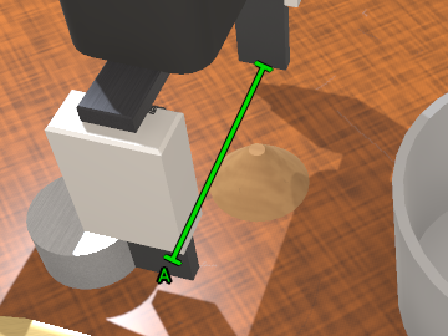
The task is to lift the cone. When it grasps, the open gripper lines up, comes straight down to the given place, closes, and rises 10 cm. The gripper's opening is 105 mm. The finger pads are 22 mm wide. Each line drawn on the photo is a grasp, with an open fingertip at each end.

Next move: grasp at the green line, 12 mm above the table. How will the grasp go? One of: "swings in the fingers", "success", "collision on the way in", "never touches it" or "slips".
slips
